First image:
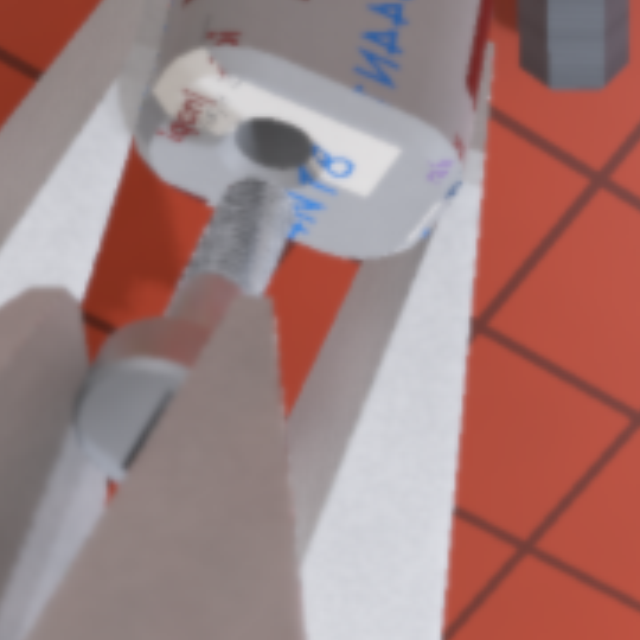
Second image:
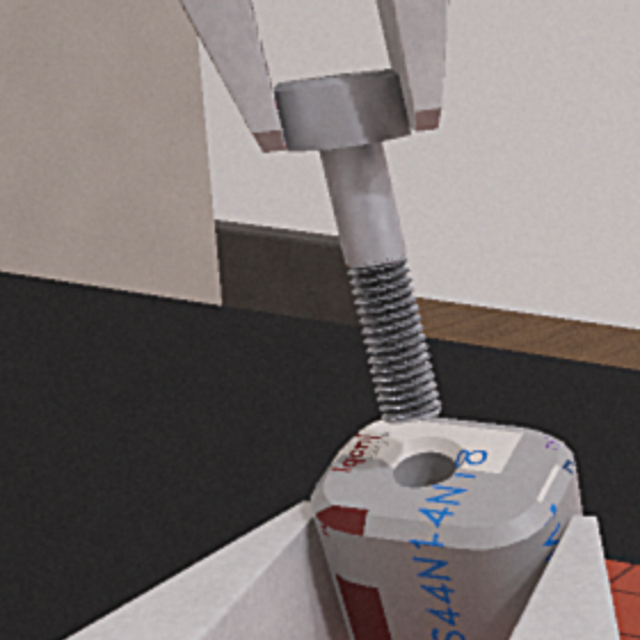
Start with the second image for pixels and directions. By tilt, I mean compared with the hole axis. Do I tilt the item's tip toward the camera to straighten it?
No.

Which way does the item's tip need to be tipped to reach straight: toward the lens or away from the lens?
Away from the lens, by 21°.

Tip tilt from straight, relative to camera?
21° toward the camera.
